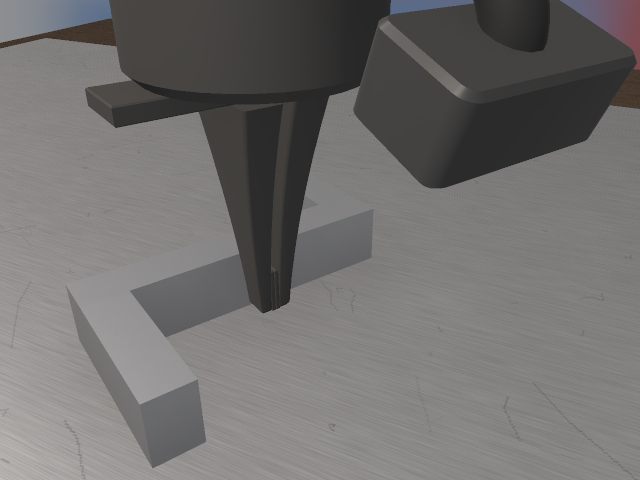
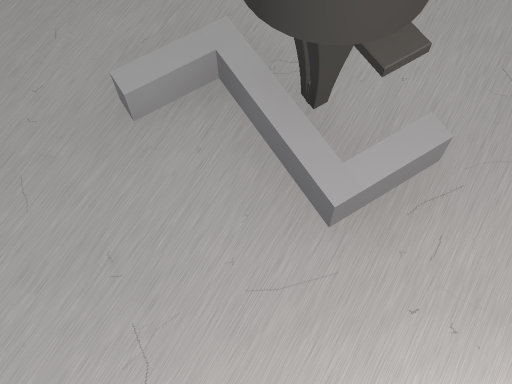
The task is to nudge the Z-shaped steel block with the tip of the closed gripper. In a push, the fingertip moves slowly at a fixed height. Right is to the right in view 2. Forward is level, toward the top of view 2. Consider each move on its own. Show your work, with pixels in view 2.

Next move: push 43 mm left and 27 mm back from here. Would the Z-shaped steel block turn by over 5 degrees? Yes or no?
Center of mass: [275, 116]
Path: [314, 98] to [236, 140]
The line of the push goes through the center of mass.
That leaves almost no lever to turn it.
Answer: No

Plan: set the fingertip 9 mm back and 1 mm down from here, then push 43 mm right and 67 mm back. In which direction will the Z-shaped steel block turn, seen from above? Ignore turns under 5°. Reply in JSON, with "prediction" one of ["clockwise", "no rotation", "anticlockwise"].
Center of mass: [275, 116]
Path: [313, 112] to [404, 224]
Looking along the push, its line passes 21 mm left of the center of mass.
Pushing on the left turns it clockwise.
Answer: {"prediction": "clockwise"}

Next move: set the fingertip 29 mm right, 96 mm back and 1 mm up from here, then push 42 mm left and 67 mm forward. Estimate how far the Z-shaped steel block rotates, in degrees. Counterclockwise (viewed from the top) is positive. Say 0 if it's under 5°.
Center of mass: [275, 116]
Path: [382, 262] to [292, 144]
Looking along the push, its line passes 1 mm left of the center of mass.
That leaves almost no lever to turn it.
Answer: 0

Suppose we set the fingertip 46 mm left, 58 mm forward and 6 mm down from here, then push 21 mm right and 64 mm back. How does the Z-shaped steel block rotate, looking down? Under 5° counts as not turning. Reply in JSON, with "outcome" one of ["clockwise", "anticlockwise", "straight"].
Center of mass: [275, 116]
Path: [234, 25] to [270, 112]
The line of the push goes through the center of mass.
The fingertip meets that side 76° from head-on, so it slides along it, and the force ends up right of the center of mass.
That turns it counterclockwise.
Answer: {"outcome": "anticlockwise"}

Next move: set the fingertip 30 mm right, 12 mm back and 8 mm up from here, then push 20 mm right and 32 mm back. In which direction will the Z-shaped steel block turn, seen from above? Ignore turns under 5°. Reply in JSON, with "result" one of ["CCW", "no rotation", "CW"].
Center of mass: [275, 116]
Path: [372, 108] to [417, 161]
Looking along the push, its line passes 45 mm left of the center of mass.
Pushing on the left turns it clockwise.
Answer: {"result": "CW"}
